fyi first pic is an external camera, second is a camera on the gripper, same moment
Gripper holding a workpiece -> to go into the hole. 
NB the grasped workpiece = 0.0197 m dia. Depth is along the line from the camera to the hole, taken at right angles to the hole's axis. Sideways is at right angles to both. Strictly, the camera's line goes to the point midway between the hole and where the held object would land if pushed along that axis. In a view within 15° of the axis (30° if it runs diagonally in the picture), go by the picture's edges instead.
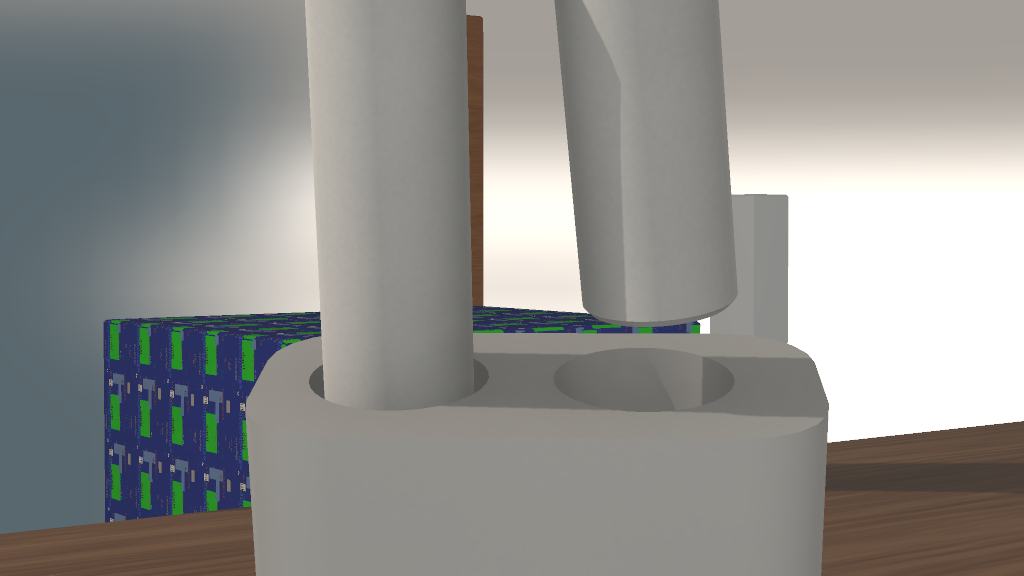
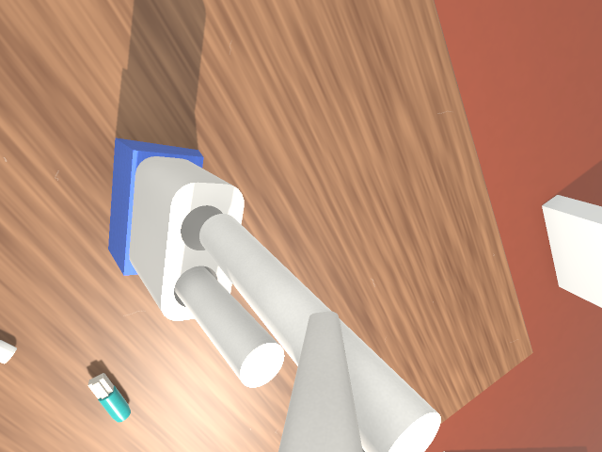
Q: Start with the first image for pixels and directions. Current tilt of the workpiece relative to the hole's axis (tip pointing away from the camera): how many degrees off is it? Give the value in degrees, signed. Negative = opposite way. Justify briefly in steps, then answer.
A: If it were straight, the workpiece would be seen about 72° from end-on
It's seen about 73° from end-on
Its back end leans 73 - 72 = 1° farther from the camera, so its tip points closer to the camera
Final answer: -1
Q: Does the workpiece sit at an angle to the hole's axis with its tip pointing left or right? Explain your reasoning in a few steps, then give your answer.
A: Tip at (660,305)
30 mm back along its center line: (641,71)
If it were straight, that would be at (663,71)
The difference has a component of 21.8 px left
At about 8.22 px/mm, that's 21.8 / 8.22 = 2.7 mm
Its back end leans asin(2.7 / 30) = 5° that way, so its tip points right
Final answer: Right
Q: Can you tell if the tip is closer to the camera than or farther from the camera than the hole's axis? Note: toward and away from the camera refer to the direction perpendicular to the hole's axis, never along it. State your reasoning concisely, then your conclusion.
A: The first image: tip at (660,305), hole at (643,378)
The second image: tip at (218,231), hole at (204,228)
Let g be the gap along the axis, d the offset away from the first image's camera, and s the offset to the right in the first image
s ≈ 2.0 mm
In the first image it looks 9.3 mm out along the axis: 0.94 g + 0.35 d = 9.3
In the second image it looks 6.2 mm out along the axis: 0.5 g - 0.7 d - 0.51 s = 6.2
Solving: g = 10.8 mm, d = -2.6 mm
Final answer: Closer
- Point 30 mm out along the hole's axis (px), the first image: (646,154)
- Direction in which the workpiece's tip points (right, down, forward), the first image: [0.10, 0.96, 0.28]
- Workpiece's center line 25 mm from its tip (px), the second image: (241,256)
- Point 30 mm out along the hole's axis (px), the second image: (231,251)
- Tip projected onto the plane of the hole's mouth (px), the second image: (209,224)
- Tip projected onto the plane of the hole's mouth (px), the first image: (659,385)
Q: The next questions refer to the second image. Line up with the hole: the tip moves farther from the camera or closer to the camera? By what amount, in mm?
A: 0.8 mm closer
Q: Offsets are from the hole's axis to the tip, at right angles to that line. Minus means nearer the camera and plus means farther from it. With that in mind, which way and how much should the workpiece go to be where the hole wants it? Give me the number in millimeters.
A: -0.8 mm
